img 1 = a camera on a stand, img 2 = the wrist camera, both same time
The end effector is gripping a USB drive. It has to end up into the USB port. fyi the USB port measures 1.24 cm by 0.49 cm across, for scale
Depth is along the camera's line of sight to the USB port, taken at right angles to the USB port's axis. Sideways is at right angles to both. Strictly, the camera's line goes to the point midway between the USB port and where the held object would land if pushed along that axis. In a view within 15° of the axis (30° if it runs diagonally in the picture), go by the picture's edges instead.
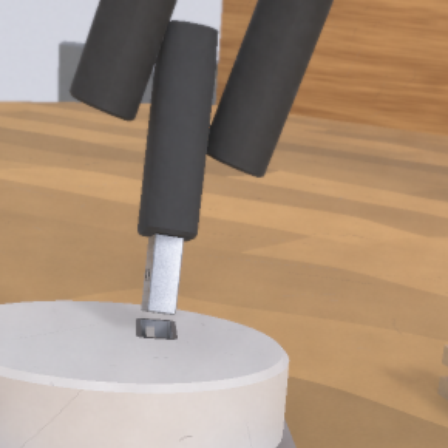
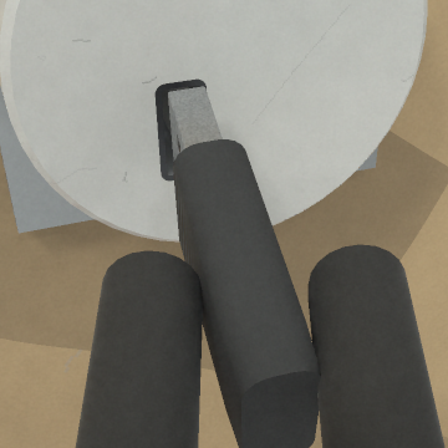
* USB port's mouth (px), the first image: (156, 328)
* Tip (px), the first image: (157, 313)
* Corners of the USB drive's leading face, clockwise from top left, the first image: (140, 310), (147, 311), (175, 315), (167, 314)
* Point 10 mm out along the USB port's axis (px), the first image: (159, 266)
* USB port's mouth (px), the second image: (183, 131)
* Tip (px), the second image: (188, 125)
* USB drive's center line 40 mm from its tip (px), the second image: (273, 399)
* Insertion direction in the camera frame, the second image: [-0.35, -0.64, 0.69]
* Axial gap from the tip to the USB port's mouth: 3.2 mm
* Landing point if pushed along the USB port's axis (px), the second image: (181, 113)
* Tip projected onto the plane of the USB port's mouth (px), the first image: (156, 332)
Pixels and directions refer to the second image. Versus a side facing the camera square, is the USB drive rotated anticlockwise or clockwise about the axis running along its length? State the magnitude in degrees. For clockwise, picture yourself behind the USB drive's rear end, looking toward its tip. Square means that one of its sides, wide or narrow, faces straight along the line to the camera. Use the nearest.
Clockwise, 10.1°
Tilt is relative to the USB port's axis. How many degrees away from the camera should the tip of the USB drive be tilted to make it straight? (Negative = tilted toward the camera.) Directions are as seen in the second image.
9.9°
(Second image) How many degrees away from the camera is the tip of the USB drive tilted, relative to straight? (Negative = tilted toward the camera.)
-9.9°
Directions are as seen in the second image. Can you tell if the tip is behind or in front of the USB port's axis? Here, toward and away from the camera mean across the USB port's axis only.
In front
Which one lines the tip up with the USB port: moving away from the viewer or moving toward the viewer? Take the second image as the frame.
Away
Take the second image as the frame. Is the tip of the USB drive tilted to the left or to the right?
The tip is tilted to the right.
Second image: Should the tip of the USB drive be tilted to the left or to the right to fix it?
The tip should be tilted to the left.
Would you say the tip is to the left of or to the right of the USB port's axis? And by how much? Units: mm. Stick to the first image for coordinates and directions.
Right, 0.1 mm
